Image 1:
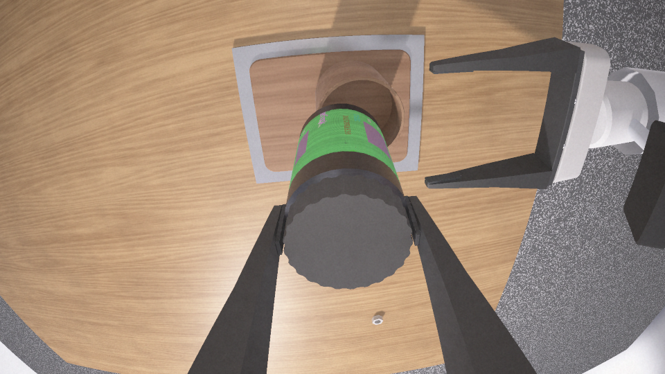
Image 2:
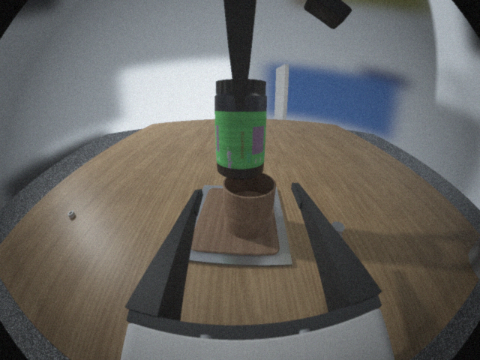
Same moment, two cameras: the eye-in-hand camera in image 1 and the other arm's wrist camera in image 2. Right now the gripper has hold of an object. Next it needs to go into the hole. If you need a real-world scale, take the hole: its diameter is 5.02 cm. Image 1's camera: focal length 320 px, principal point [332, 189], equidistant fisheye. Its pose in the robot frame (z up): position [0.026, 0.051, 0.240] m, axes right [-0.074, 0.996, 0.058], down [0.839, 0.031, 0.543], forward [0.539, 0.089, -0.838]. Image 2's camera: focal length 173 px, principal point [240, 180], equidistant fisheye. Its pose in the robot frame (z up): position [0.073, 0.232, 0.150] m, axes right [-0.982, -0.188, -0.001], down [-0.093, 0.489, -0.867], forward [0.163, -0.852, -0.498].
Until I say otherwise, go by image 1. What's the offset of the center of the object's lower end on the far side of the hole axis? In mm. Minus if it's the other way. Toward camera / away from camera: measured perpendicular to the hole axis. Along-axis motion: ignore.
+6.7
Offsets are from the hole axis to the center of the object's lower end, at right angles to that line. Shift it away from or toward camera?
Toward
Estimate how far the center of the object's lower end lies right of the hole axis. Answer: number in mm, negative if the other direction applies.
-15.0
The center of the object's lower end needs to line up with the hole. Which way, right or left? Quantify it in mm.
Right, 15.0 mm
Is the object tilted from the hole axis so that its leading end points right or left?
Right
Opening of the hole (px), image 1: [361, 120]
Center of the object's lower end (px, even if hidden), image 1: [341, 141]
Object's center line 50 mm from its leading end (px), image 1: [344, 187]
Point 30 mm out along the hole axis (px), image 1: [369, 141]
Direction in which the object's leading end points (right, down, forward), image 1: [-0.01, -0.54, 0.84]
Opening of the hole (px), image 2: [249, 182]
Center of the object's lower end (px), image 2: [240, 170]
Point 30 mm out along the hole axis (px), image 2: [250, 154]
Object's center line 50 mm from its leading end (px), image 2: [240, 122]
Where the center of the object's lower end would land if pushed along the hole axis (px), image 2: [240, 175]
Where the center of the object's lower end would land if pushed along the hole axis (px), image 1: [340, 136]
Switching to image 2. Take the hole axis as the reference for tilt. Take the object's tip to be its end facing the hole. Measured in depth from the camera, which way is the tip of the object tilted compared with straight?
Toward the camera
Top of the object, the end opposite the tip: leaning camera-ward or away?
Away
